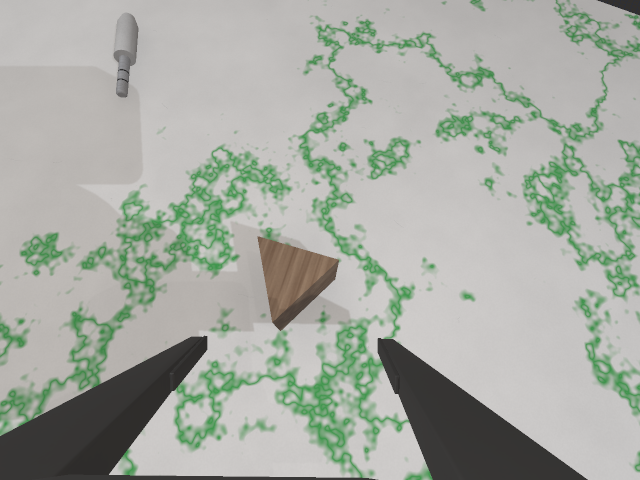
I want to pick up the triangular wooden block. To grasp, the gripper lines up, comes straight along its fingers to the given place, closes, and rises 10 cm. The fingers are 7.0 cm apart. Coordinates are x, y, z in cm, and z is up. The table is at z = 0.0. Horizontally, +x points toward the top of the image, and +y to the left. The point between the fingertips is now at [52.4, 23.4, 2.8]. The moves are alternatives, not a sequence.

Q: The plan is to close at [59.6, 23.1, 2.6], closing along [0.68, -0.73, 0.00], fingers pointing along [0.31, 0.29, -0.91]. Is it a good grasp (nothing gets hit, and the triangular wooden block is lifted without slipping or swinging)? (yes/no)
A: no

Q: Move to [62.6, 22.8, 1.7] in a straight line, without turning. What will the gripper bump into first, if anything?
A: Nothing

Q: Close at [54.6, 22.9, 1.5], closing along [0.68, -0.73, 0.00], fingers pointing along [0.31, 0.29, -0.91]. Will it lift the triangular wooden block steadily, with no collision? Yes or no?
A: Yes
